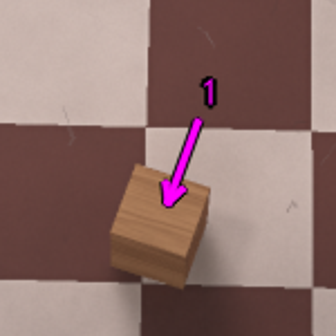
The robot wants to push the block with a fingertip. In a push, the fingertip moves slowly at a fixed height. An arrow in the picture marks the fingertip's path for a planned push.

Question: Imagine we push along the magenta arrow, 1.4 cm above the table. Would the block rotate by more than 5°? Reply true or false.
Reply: false

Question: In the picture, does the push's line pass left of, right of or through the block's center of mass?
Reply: Through it

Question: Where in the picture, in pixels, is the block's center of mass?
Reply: (160, 227)

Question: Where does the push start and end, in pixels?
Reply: From (198, 121) to (168, 202)
